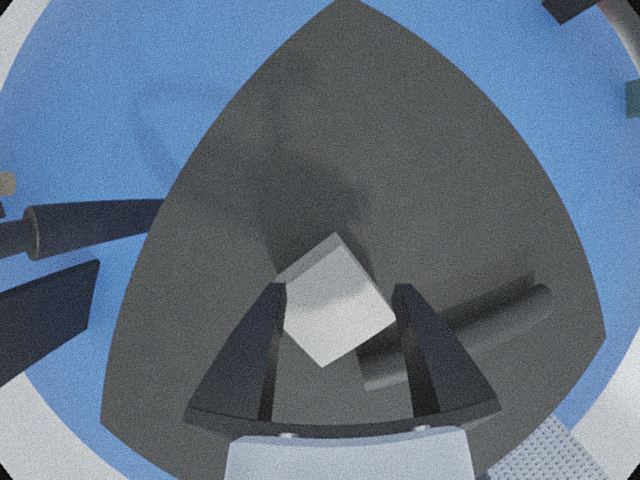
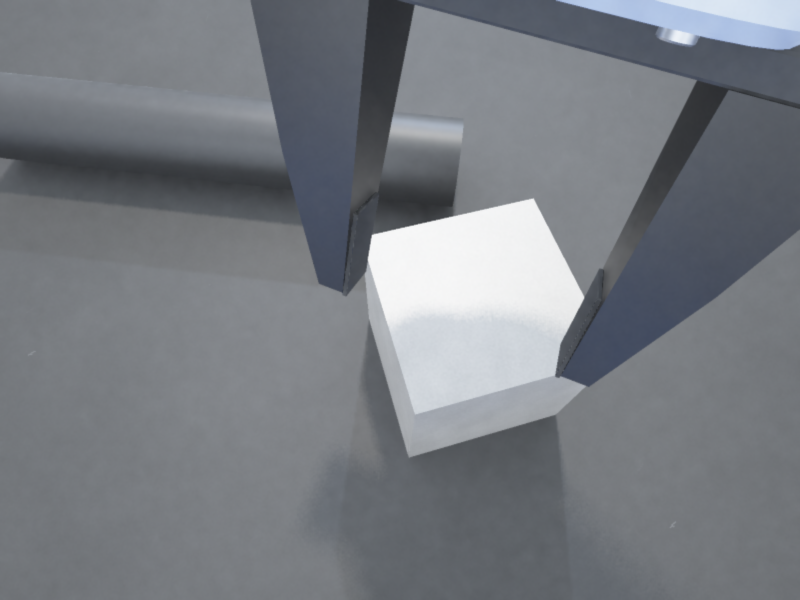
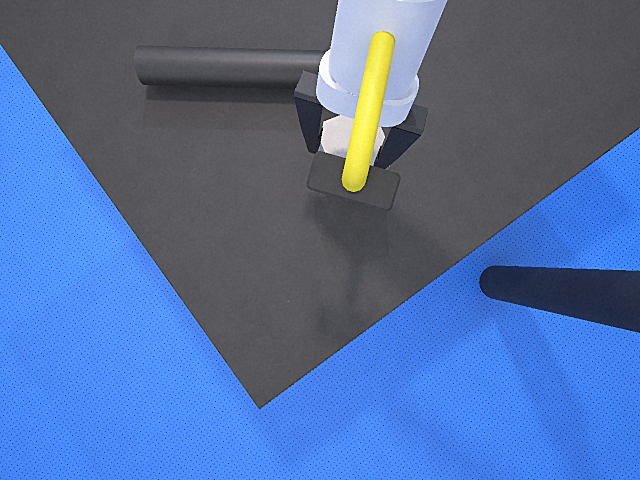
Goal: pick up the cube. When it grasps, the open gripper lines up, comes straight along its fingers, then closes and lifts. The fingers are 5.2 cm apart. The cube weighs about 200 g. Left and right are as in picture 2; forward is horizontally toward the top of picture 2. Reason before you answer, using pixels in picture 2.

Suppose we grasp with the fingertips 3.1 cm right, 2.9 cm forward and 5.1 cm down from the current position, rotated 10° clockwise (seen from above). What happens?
Open fingertips: [457, 275] and [588, 345]
Their height above the table: 3.4 cm
Way in: a finger hits the cube at [482, 210].
Answer: A finger hits the cube on the way in.
